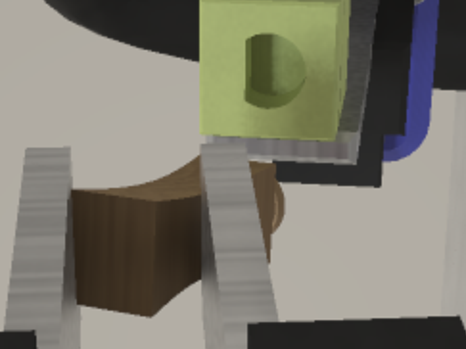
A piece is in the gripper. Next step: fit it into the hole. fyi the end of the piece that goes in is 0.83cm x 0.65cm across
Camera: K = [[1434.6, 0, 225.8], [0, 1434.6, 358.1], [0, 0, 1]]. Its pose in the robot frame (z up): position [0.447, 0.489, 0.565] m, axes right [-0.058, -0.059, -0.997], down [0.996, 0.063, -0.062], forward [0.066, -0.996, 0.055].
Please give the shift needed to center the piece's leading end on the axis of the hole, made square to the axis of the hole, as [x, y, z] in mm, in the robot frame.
[-10.6, 4.4, 0.4]

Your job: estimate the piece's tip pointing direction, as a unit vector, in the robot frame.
[-0.21, -0.91, -0.36]

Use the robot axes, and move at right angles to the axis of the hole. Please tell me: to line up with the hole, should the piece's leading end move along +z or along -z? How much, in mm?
+z, 0.4 mm

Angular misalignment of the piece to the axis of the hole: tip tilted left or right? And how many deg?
right, 20°

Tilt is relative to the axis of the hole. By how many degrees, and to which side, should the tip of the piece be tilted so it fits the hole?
20° to the left

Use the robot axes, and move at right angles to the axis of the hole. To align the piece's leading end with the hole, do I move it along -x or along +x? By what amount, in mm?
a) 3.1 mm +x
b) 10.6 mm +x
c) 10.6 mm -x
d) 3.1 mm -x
c

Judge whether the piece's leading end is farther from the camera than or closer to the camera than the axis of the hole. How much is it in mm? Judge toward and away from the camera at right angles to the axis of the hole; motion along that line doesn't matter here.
farther, 10.9 mm

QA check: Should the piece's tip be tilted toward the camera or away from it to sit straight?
The tip should be tilted 4° toward the camera.
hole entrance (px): x=267, y=71
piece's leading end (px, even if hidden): x=256, y=201
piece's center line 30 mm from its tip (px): x=123, y=248
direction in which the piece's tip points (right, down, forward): [0.42, -0.24, 0.87]
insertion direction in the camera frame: [0.13, -0.44, 0.89]
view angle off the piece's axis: 25°
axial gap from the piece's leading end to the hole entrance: 10.8 mm
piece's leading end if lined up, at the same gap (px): x=256, y=97
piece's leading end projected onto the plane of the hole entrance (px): x=266, y=169
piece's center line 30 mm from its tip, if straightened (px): x=218, y=313
